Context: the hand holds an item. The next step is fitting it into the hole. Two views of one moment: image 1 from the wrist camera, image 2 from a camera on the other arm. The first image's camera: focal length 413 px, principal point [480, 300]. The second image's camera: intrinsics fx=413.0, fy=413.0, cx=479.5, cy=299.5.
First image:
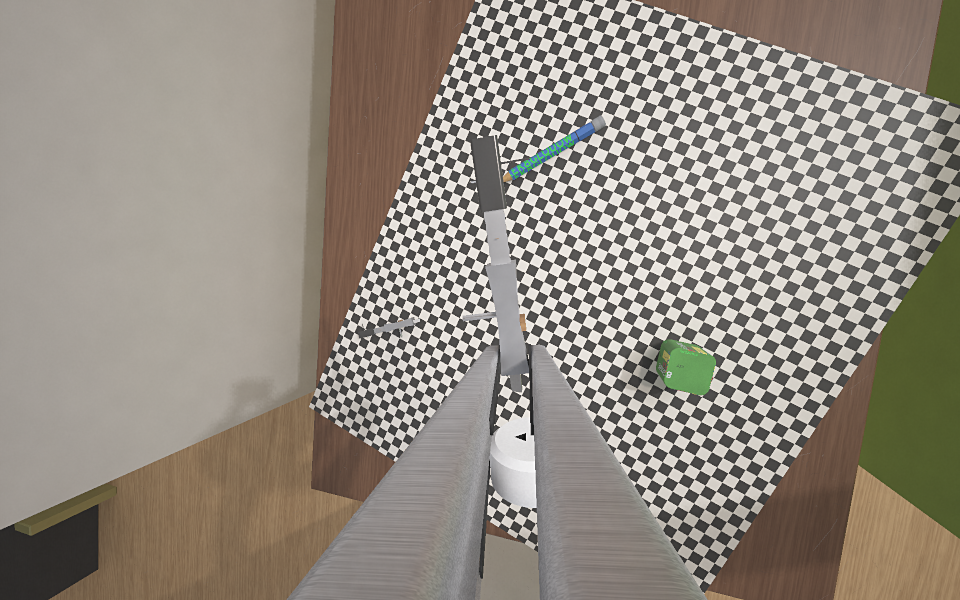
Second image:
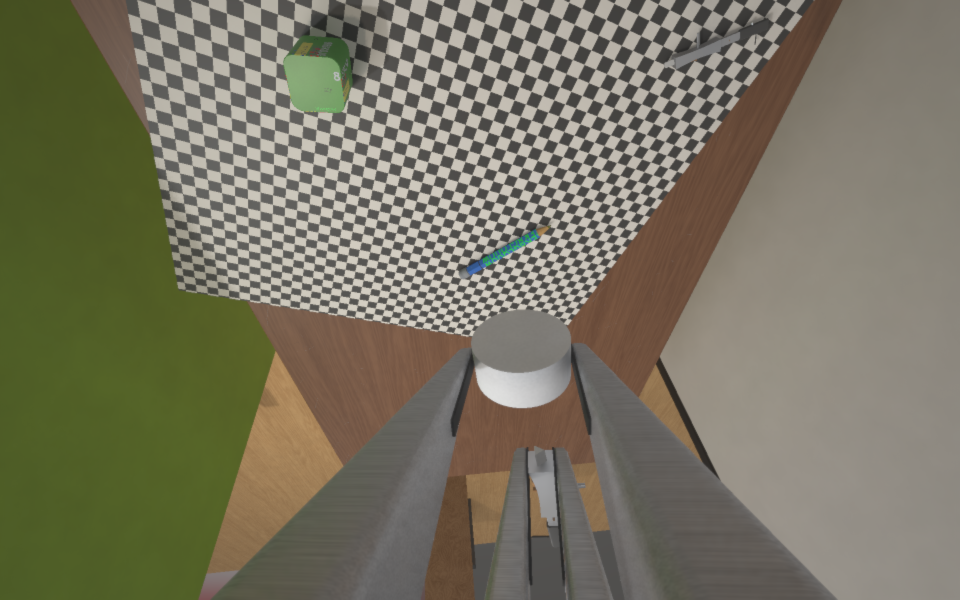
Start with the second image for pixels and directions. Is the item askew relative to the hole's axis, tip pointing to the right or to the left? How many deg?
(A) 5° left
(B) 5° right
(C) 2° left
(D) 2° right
A
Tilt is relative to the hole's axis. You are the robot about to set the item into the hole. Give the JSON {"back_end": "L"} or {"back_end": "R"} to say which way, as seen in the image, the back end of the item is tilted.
{"back_end": "R"}
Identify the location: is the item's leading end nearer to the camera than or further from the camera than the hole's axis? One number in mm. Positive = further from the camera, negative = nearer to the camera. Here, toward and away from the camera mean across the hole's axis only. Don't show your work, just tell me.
-10.2
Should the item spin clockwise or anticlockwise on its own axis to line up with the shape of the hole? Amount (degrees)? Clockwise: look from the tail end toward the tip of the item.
Can't tell exactly from this view: somewhere between 5° clockwise and 23° anticlockwise. I'd look again from closer, or from another side.
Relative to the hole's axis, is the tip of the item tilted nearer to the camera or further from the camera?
nearer
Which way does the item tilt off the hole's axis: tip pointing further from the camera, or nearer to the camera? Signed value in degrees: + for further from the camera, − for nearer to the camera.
-5
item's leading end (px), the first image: [518, 390]
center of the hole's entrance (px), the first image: [521, 436]
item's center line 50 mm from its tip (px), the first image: [496, 228]
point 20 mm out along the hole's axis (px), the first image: [519, 385]
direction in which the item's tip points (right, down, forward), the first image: [0.15, 0.97, 0.19]
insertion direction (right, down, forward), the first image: [0.06, 0.96, 0.28]
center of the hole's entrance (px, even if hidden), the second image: [533, 375]
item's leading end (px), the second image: [537, 450]
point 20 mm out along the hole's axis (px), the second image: [536, 418]
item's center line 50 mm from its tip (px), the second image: [554, 518]
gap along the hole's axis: 23.7 mm
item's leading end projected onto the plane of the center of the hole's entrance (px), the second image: [534, 400]
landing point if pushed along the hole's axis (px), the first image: [521, 455]
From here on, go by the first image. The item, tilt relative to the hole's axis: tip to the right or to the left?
right
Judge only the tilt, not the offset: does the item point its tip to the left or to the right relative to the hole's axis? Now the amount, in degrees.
right, 5°
